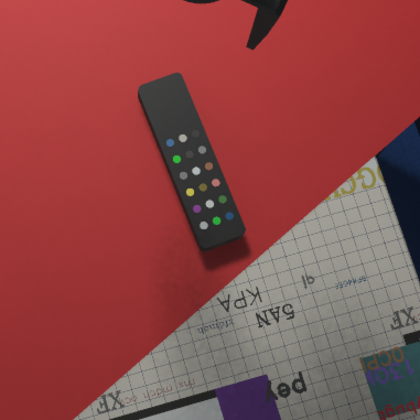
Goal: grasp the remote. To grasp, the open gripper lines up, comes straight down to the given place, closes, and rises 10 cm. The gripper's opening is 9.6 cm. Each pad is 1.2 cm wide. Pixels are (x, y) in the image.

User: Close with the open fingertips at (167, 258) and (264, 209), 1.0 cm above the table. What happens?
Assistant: It's held firmly, and lifts cleanly.
